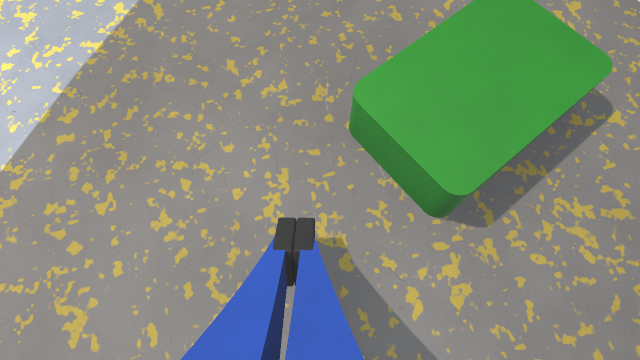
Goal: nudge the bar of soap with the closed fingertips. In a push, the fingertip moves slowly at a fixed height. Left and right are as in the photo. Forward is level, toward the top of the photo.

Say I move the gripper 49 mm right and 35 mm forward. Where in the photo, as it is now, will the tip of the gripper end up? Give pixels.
(420, 149)

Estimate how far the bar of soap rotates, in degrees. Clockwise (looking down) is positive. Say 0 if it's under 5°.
0

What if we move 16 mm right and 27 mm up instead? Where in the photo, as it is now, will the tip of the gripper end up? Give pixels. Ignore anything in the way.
(344, 213)

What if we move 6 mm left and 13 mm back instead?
(280, 269)

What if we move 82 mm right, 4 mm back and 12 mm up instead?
(534, 236)

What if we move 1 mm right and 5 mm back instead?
(300, 247)

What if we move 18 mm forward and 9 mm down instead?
(299, 197)
